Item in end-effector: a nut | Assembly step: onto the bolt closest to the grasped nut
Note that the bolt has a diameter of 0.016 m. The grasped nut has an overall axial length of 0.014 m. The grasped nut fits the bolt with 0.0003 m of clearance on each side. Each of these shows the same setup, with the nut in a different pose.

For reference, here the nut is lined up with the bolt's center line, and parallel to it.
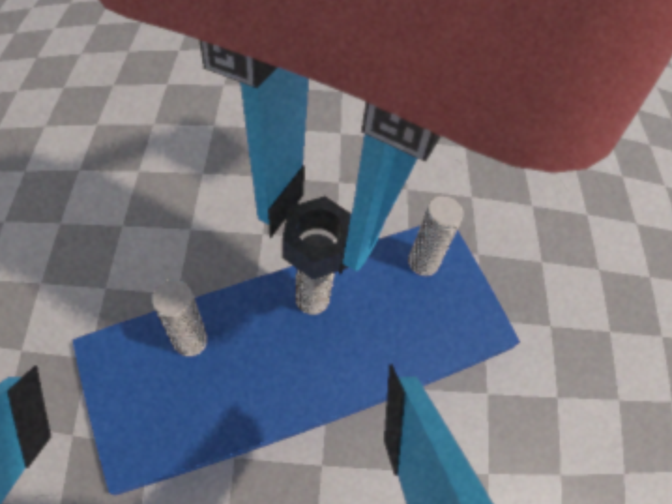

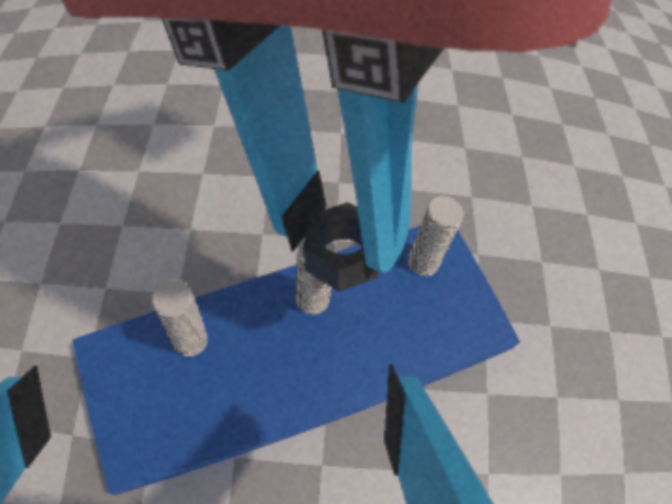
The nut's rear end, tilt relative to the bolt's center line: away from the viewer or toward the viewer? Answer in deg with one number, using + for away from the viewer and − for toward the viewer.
+5
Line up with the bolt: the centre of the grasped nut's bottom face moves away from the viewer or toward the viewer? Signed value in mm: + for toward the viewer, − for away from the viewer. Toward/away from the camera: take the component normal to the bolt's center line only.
-10.2

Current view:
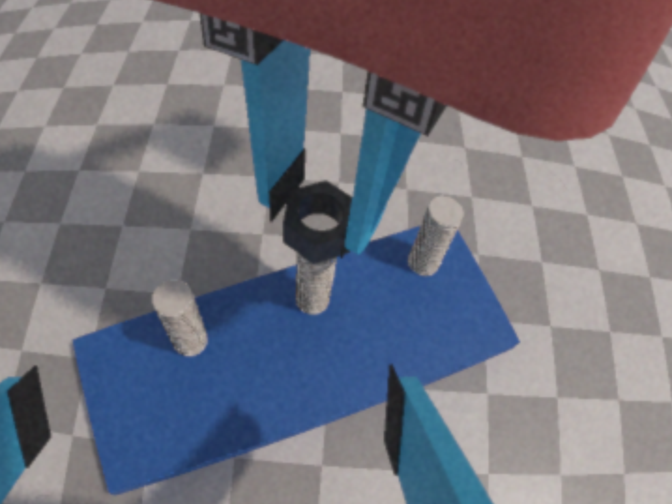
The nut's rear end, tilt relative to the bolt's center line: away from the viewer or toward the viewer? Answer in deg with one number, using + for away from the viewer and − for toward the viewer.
0
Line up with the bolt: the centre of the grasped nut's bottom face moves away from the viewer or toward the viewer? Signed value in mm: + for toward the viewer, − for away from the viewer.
+4.2
